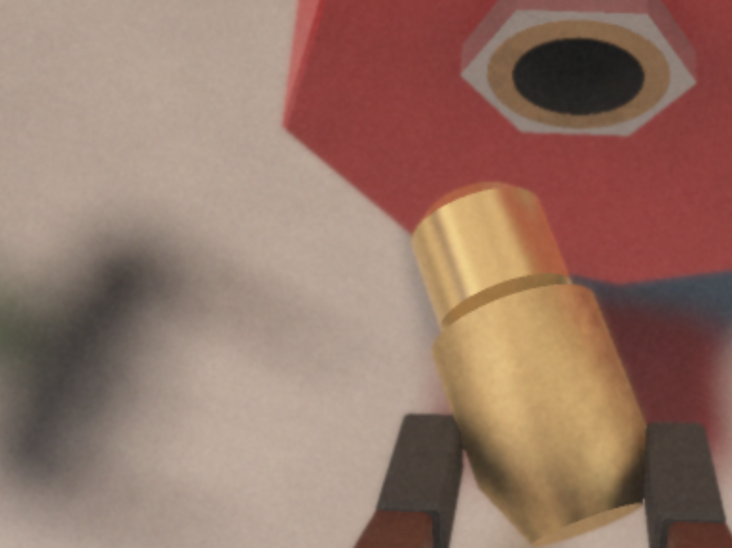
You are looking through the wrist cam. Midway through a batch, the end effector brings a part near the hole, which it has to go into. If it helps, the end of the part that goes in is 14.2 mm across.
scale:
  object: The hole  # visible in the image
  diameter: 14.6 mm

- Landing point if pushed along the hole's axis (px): [478, 77]
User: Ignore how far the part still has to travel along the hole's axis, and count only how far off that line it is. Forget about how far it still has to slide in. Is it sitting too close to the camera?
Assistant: No
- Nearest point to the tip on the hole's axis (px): [574, 210]
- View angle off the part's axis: 64°
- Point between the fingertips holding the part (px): [553, 446]
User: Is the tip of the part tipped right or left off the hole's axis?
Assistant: Left
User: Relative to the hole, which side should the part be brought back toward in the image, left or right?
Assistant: Right
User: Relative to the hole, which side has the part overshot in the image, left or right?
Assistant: Left
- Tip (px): [469, 208]
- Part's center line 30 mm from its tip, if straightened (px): [451, 489]
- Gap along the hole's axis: 16.0 mm
